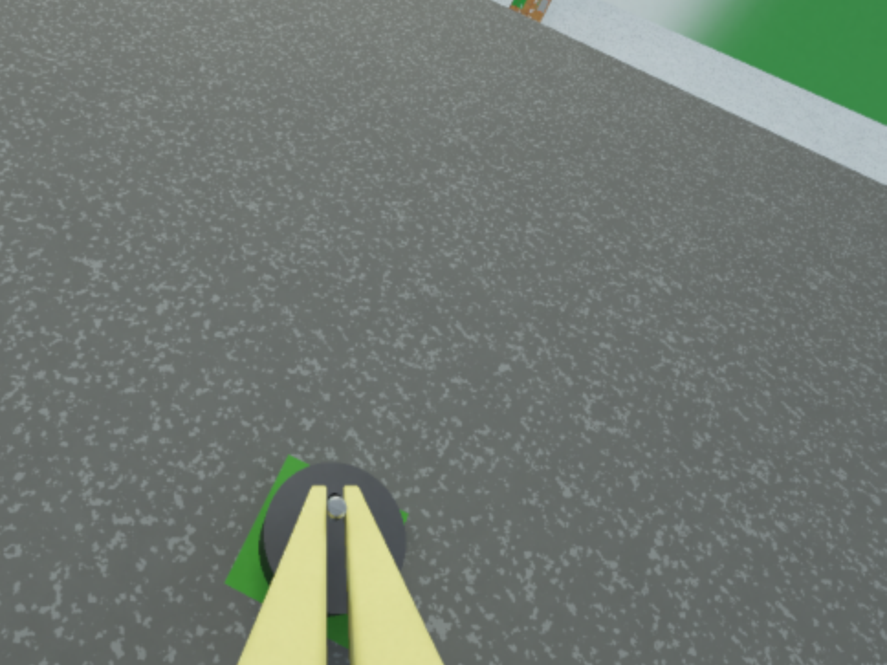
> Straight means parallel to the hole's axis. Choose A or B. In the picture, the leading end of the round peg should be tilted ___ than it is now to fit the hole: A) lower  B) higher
A
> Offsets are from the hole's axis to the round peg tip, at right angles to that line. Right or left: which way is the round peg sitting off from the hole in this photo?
left
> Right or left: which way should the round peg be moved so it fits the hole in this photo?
right
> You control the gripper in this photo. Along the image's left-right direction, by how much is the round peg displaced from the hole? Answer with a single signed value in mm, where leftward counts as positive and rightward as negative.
+2.0 mm
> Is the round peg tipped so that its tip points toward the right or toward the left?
Its tip points toward the right.
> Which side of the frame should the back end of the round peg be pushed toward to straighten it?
Right
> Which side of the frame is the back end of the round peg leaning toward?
Left
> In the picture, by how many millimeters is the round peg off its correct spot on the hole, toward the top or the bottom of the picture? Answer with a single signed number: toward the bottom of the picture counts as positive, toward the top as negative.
+5.9 mm
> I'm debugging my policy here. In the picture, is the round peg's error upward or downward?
Downward
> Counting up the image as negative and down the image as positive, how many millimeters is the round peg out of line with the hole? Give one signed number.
+5.9 mm
